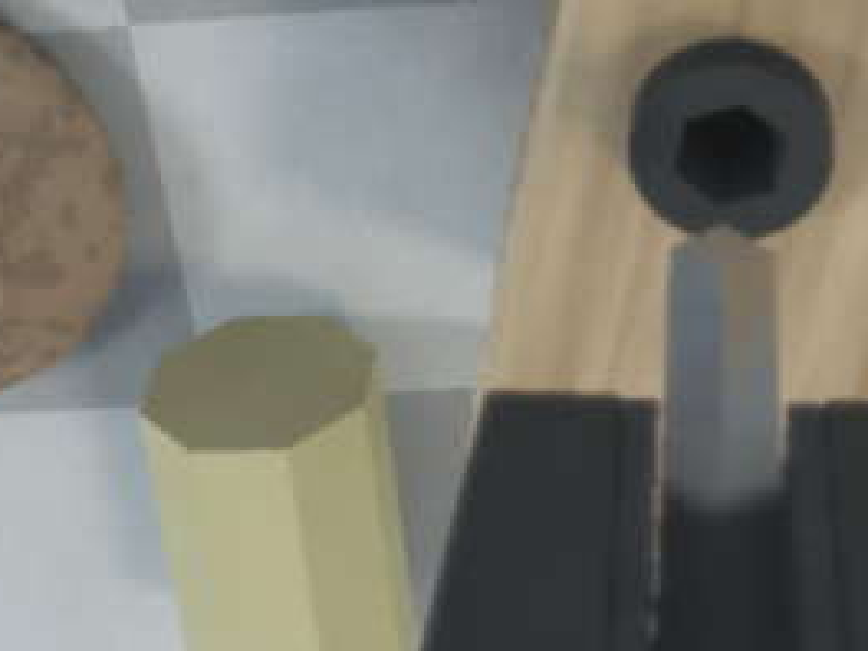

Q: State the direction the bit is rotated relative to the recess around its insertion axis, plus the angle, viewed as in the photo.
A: counterclockwise, 11°
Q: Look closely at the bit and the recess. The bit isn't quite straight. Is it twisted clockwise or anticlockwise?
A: anticlockwise
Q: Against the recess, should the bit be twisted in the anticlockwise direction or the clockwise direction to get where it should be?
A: clockwise
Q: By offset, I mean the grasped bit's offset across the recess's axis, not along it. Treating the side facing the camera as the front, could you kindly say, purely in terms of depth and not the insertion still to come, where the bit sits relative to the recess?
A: Behind it
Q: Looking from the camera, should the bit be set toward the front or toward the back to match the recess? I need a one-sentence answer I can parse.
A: It should be set toward the front.
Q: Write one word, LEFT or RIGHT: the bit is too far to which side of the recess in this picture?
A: LEFT
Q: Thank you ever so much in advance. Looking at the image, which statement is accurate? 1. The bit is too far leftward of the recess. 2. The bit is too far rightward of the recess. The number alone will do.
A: 1
